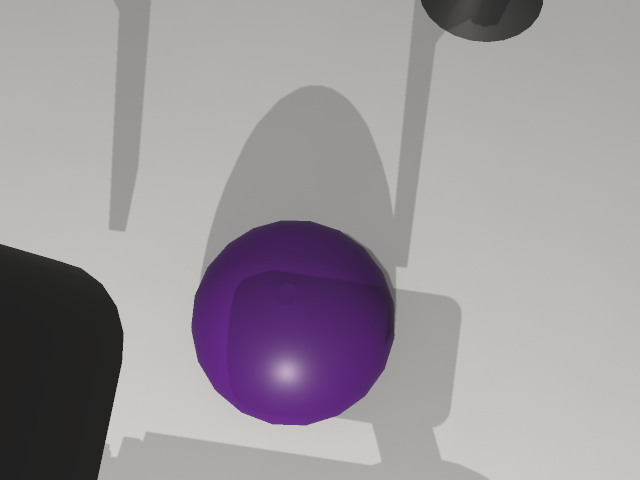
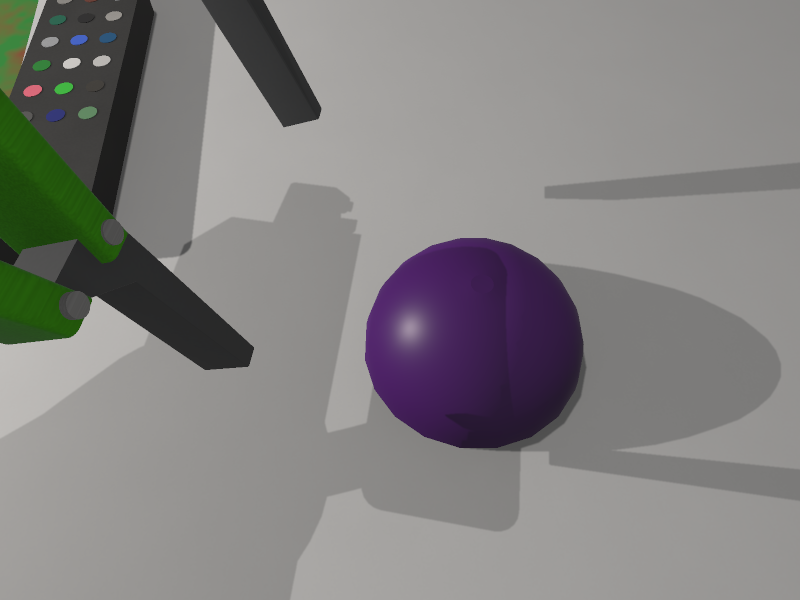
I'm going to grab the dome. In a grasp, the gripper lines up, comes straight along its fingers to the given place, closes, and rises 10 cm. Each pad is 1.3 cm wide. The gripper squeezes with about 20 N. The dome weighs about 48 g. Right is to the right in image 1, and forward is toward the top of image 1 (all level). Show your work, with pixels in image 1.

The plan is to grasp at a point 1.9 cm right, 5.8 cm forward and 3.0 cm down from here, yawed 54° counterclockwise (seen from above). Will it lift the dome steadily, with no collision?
Open fingertips: (199, 405) and (376, 224)
Their height above the table: 1.1 cm
Way in: clear.
The fingers overlap it by 2.4 cm from their tips.
Width at the pads: 6.3 cm
Once gripped, the pads press on it about 20° from head-on.
Weight: about 48 g
Center of mass: (291, 311)
The pads can hold that.
Answer: Yes.
